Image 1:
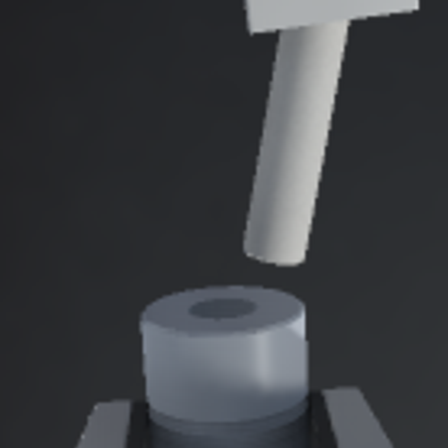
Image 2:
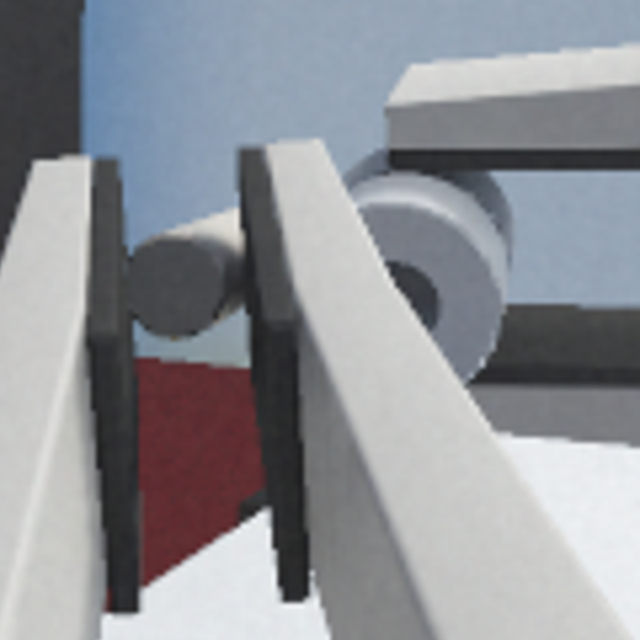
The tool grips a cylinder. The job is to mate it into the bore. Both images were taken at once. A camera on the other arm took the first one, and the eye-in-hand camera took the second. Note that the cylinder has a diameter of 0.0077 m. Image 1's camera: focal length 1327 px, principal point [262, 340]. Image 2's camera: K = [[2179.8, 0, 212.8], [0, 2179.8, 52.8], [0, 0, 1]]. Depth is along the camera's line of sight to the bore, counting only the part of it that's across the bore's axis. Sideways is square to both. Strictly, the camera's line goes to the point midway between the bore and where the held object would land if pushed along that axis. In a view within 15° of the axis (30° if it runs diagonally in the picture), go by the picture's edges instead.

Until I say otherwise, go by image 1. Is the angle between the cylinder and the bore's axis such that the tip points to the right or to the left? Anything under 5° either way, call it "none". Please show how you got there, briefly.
Tip at [273, 256]
20 mm back along its center line: [302, 94]
If it were straight, that would be at [266, 92]
The difference has a component of 35.9 px to the right
At about 8.46 px/mm, that's 35.9 / 8.46 = 4.2 mm
Its tail end leans asin(4.2 / 20) = 12° that way, so its tip points to the left
Final answer: left
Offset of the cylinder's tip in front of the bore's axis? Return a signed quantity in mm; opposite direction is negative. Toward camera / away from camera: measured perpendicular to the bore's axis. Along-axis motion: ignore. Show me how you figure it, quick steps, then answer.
Image 1: tip at [273, 256], bore at [222, 308]
Image 2: tip at [263, 245], bore at [395, 305]
Let g be the gap along the axis, d the offset away from image 1's camera, and s the offset to the right in image 1
s ≈ 6.3 mm
In image 1 it looks 6.1 mm out along the axis: 0.96 g + 0.29 d - 0.01 s = 6.1
In image 2 it looks -12.6 mm across the axis (right is positive): -0.95 d - 0.33 s = -12.6
Solving: g = 3.1 mm, d = 11.1 mm
Final answer: -11.1
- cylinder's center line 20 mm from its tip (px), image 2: [223, 263]
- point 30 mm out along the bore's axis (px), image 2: [353, 428]
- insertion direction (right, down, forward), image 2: [0.19, -0.20, 0.96]
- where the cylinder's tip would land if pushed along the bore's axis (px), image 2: [269, 235]
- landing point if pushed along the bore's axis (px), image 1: [274, 279]
